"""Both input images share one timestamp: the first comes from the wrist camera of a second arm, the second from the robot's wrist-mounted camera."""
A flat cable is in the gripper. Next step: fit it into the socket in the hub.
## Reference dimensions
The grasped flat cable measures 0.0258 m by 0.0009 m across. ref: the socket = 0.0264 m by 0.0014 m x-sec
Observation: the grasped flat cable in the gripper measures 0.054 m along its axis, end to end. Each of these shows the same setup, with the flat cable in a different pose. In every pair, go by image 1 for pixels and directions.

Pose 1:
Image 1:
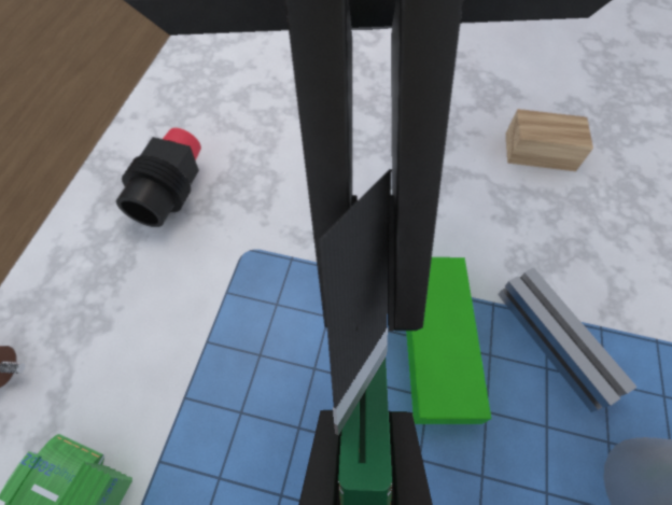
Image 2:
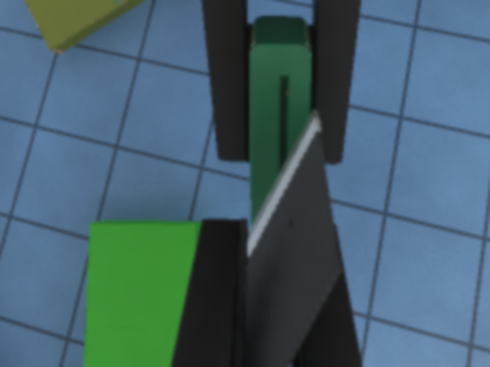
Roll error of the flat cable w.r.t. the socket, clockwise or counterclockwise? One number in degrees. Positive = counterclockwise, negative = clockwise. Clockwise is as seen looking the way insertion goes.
-27
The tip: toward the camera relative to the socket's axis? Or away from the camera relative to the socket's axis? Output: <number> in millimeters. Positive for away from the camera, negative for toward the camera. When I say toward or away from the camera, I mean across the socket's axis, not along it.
4.3
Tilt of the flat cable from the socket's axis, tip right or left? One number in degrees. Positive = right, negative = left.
0
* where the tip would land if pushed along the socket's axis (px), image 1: [363, 396]
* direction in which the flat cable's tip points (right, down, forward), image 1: [0.05, 0.80, 0.59]
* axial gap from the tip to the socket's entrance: 1.9 mm

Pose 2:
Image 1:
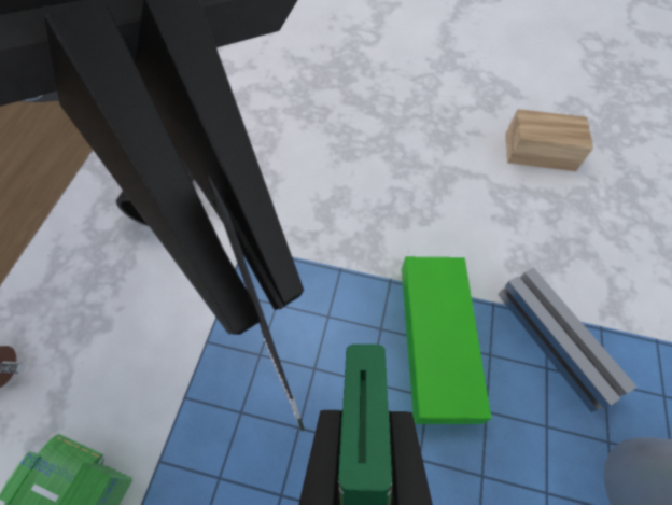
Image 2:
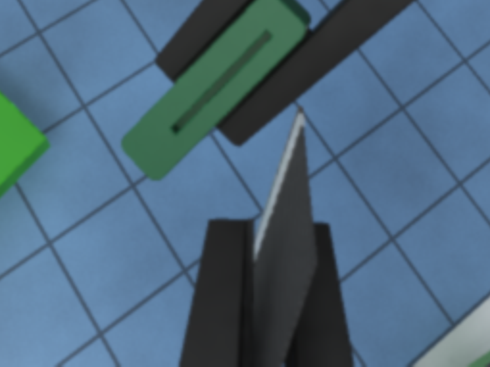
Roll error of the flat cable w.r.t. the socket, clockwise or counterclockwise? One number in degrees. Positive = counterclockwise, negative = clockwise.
26
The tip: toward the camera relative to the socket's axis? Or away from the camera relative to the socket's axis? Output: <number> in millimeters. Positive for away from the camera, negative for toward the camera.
5.6
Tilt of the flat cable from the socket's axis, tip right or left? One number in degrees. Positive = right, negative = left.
9
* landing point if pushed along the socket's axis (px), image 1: [287, 399]
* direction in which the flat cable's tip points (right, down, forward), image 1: [0.19, 0.85, 0.49]
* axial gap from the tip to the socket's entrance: 2.8 mm

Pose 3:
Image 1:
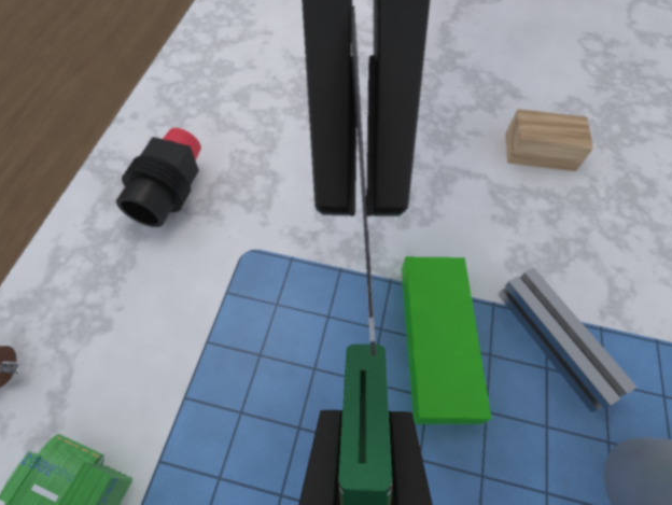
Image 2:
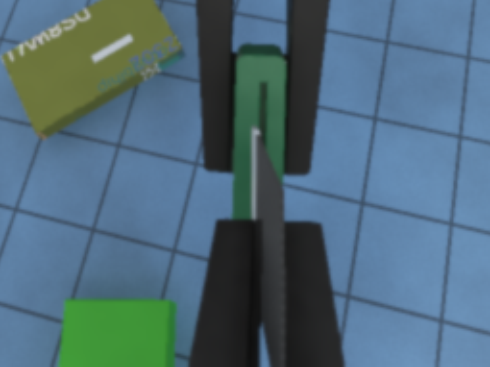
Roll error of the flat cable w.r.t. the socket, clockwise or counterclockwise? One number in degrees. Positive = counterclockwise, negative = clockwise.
2
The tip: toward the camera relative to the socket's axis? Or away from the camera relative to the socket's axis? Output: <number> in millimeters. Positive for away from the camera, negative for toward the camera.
1.9
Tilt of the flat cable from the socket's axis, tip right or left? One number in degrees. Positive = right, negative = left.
3
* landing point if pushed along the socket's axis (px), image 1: [371, 404]
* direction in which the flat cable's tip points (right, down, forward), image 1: [0.09, 0.80, 0.60]
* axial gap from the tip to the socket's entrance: 29.7 mm

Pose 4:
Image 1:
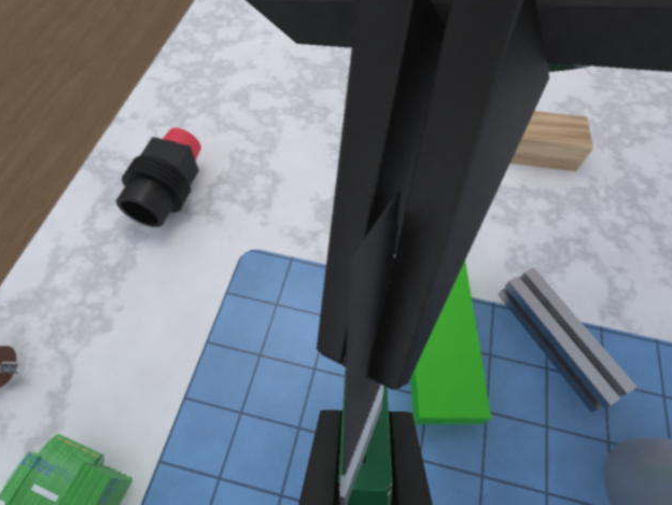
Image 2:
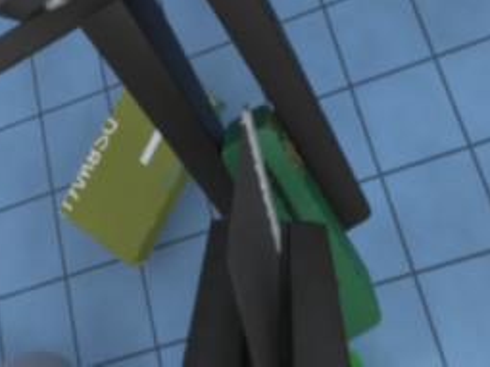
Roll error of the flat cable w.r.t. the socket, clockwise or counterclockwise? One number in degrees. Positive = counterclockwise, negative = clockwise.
-17
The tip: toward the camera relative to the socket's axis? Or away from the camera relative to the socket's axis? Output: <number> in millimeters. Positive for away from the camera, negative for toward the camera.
-12.9
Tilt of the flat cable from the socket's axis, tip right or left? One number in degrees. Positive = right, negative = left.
-3
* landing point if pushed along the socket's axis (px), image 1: [363, 461]
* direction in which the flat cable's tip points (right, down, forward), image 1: [-0.01, 0.88, 0.48]
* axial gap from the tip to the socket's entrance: 2.7 mm

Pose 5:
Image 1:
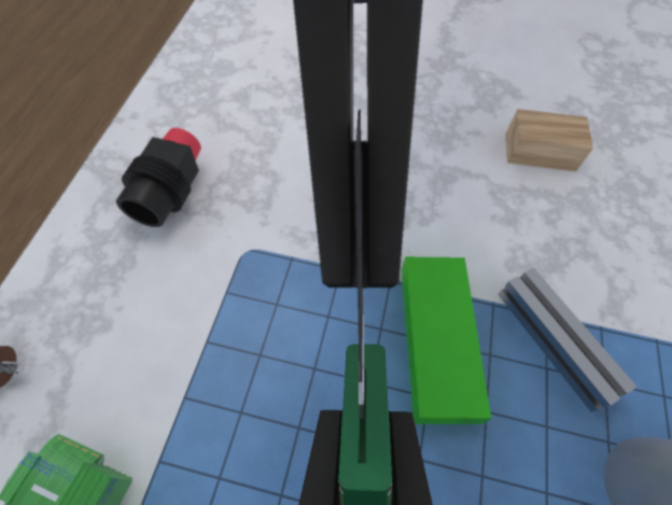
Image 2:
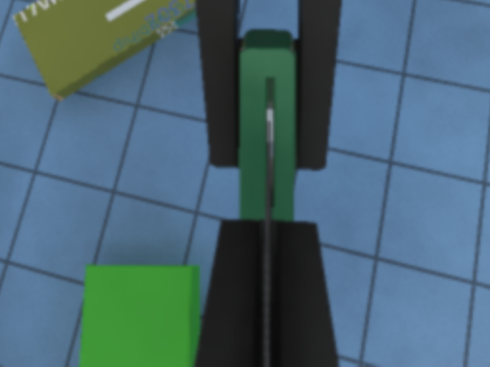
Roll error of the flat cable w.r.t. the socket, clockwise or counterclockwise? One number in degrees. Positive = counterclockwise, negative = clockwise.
0
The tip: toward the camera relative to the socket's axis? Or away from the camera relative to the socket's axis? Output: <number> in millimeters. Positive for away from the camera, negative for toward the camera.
0.0
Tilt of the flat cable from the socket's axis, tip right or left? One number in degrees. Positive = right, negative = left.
0
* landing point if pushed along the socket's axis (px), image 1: [362, 411]
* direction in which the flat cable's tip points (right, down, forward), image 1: [0.04, 0.86, 0.51]
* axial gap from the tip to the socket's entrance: 13.6 mm
